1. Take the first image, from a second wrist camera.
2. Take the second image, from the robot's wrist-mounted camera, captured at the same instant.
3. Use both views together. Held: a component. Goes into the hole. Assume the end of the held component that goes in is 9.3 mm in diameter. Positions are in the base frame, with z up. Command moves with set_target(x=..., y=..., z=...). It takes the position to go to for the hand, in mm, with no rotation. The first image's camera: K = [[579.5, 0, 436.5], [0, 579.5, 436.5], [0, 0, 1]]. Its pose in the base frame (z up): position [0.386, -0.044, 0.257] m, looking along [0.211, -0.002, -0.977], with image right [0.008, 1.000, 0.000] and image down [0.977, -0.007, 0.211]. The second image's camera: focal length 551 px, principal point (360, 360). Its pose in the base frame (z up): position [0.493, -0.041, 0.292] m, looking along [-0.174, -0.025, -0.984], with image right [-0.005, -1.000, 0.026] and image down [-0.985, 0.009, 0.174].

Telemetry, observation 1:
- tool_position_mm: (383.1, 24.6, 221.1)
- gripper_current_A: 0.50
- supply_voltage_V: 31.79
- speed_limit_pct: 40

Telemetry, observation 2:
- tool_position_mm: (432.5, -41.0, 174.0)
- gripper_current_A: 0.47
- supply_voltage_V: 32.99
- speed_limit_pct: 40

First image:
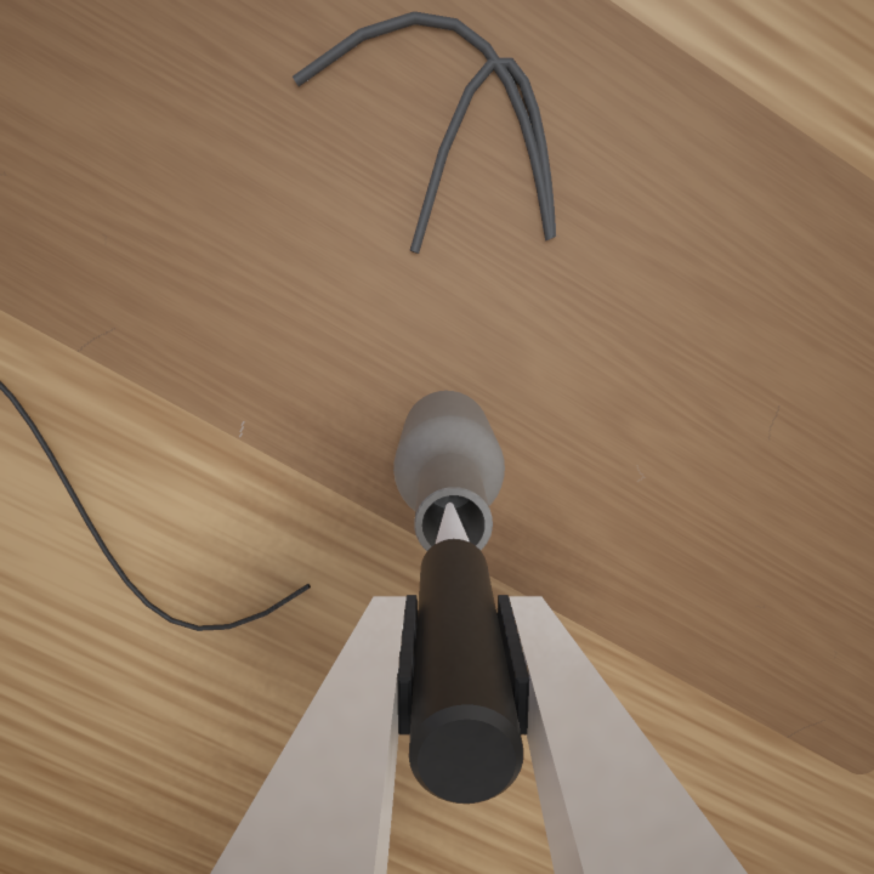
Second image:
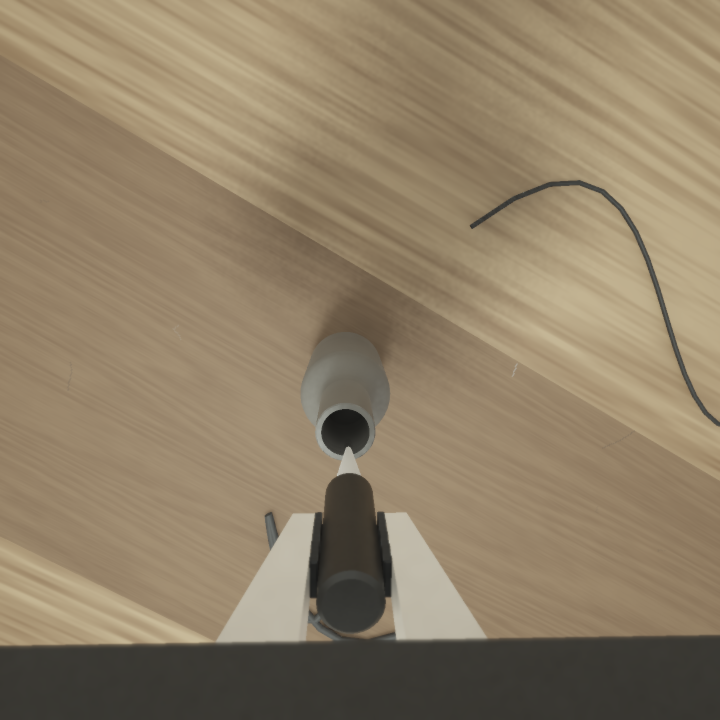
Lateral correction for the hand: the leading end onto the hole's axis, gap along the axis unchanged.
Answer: set_target(x=437.9, y=-40.1, z=174.0)
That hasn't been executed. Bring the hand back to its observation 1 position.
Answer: set_target(x=383.1, y=24.6, z=221.1)
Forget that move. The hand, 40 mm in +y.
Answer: set_target(x=432.5, y=-1.0, z=174.0)
